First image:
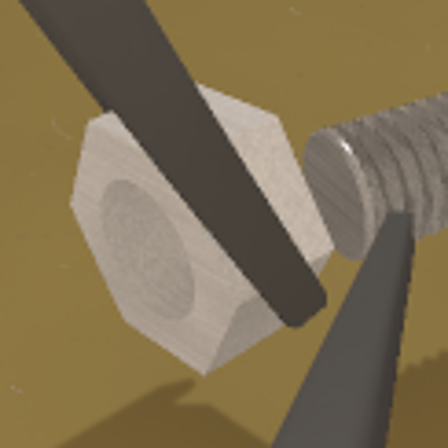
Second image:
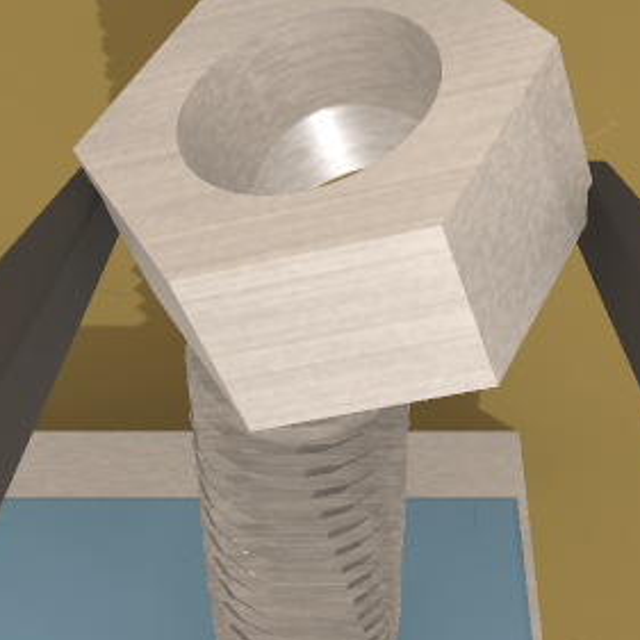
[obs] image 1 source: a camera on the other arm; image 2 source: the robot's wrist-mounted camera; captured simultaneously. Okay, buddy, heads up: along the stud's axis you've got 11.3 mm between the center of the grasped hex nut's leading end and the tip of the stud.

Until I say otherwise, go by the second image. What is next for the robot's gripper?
Swing the grasped hex nut's back end 16 degrees right, pivoting on its leading end. Shift the grasped hex nut 6.1 mm left. Then slide it straight on.
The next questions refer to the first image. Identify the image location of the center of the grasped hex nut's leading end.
[241, 200]
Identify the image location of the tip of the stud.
[333, 197]
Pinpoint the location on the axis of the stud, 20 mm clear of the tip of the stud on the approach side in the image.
[202, 240]
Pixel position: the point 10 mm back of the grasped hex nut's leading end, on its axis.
[186, 229]
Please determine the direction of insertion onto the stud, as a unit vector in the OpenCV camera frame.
[0.81, -0.29, 0.51]
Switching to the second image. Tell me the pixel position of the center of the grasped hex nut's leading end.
[370, 251]
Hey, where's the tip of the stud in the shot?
[297, 342]
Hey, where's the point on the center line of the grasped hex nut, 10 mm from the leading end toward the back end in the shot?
[334, 163]
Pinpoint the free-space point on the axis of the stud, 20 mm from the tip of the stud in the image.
[291, 169]
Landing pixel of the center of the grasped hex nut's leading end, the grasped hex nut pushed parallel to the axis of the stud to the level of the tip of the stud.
[368, 344]
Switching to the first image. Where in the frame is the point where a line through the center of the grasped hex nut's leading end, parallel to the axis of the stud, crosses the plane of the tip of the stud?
[312, 177]
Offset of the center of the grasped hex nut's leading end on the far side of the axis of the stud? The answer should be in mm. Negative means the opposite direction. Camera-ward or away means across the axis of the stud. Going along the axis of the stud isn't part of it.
5.0
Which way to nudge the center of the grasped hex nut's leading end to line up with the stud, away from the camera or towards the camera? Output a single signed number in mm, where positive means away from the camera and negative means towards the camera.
-5.0
